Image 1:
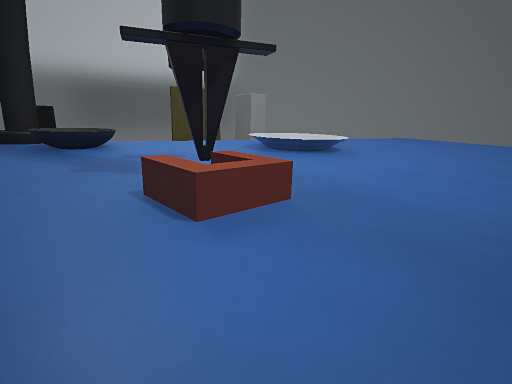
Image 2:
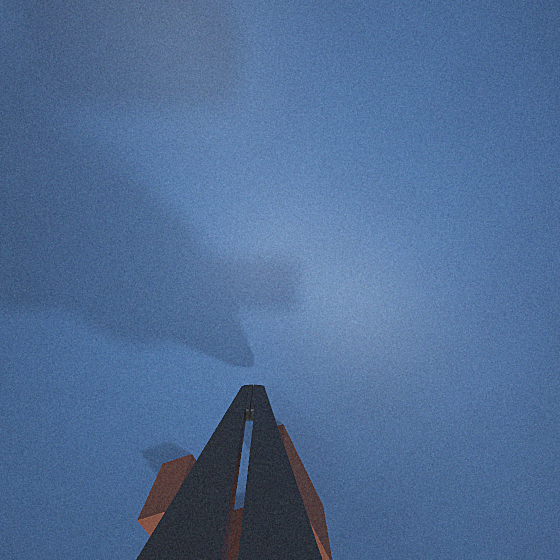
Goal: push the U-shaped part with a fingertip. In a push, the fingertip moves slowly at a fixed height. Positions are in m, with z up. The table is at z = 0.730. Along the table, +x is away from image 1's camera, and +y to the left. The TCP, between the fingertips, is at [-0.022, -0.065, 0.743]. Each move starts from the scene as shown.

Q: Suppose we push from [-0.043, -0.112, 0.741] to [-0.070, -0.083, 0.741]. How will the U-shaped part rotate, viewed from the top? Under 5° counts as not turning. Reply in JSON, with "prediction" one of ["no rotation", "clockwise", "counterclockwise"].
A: {"prediction": "counterclockwise"}

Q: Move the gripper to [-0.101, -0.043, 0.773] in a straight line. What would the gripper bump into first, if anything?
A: Nothing

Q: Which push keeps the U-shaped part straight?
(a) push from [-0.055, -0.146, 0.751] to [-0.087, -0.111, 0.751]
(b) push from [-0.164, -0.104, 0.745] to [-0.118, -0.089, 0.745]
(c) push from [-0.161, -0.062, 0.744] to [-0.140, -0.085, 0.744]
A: (a)
